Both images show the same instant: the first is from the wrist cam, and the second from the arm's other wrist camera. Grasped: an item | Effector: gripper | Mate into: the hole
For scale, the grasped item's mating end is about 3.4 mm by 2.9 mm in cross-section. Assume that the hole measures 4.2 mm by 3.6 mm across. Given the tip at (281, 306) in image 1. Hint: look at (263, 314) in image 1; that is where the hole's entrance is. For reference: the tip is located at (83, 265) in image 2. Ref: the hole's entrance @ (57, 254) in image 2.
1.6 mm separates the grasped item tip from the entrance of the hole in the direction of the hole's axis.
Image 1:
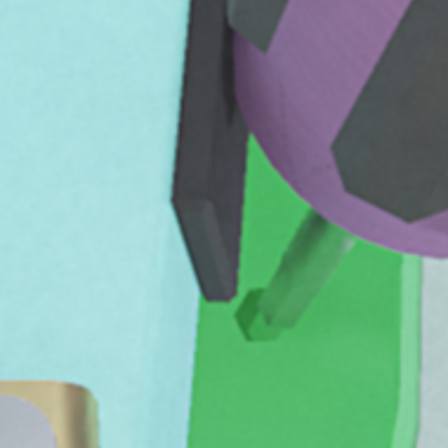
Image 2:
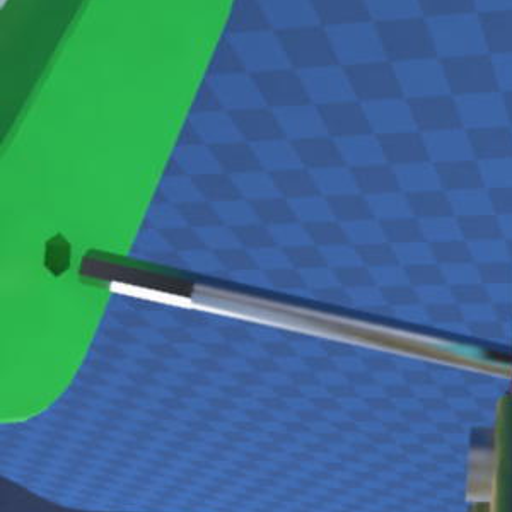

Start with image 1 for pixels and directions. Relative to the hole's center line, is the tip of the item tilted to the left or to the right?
Left
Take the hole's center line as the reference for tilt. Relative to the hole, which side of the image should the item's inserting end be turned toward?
Right
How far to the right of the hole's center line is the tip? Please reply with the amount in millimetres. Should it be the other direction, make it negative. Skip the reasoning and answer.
+2
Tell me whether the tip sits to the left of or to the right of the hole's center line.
Right
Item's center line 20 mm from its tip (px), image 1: (336, 216)
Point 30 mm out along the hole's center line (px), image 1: (132, 170)
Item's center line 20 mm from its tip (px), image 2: (301, 314)
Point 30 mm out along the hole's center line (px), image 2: (378, 265)
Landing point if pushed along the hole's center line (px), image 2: (67, 264)
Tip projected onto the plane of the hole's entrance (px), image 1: (286, 313)
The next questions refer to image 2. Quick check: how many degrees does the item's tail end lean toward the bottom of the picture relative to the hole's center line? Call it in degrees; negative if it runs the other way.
+12.0
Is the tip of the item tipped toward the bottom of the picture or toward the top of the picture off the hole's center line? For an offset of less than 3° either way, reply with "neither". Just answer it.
Up
